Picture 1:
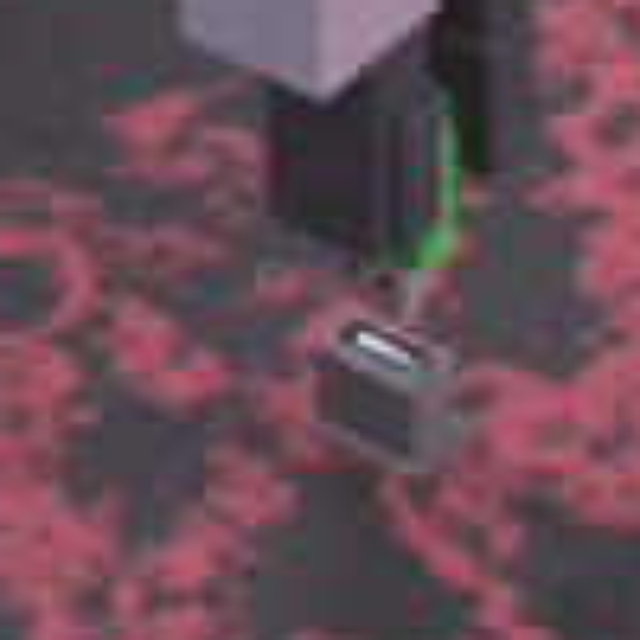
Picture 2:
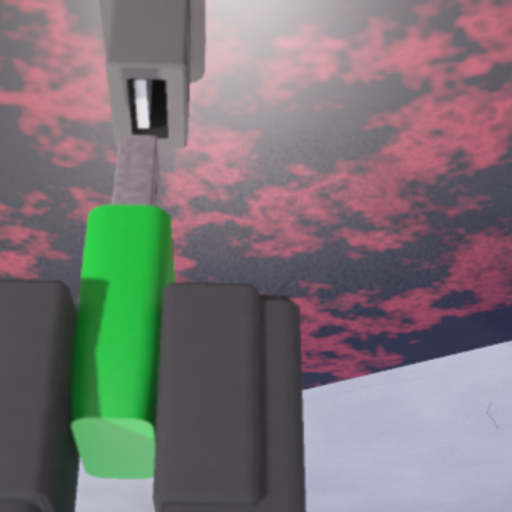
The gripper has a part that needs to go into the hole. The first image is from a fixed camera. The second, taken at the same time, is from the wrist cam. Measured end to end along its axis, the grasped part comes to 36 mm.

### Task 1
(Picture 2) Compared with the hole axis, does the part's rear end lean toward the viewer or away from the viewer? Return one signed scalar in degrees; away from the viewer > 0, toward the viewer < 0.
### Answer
-4.3
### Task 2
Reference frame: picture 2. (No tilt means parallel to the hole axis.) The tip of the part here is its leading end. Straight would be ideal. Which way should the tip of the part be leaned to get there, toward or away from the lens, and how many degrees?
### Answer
Toward the lens, 4.3°
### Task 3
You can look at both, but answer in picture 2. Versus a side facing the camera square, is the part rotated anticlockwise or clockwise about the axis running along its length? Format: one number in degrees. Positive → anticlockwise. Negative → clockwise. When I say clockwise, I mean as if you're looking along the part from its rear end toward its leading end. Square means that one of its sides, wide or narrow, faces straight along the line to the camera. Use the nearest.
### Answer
6.6
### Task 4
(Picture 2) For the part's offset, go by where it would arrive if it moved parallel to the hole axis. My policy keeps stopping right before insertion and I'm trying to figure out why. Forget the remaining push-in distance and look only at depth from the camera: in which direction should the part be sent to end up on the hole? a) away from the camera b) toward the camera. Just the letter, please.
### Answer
b
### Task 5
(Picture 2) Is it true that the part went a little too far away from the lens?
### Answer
Yes
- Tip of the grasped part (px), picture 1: [376, 297]
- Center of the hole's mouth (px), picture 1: [381, 347]
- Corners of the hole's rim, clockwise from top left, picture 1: [333, 338], [356, 319], [429, 356], [407, 376]
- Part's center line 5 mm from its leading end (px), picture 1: [378, 270]
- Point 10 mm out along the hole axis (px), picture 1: [380, 290]
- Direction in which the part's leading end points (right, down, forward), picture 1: [-0.06, 0.76, 0.64]
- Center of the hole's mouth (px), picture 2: [148, 110]
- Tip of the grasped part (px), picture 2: [141, 165]
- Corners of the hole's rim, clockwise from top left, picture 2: [126, 78], [166, 79], [168, 139], [132, 138]
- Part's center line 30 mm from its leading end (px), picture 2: [122, 392]
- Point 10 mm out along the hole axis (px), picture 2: [143, 176]
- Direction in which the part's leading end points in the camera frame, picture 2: [0.02, -0.80, 0.61]
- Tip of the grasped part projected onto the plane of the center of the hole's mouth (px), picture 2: [145, 115]
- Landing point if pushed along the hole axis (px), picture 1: [377, 342]
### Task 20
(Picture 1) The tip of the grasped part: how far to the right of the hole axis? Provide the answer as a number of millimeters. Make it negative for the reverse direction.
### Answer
-1
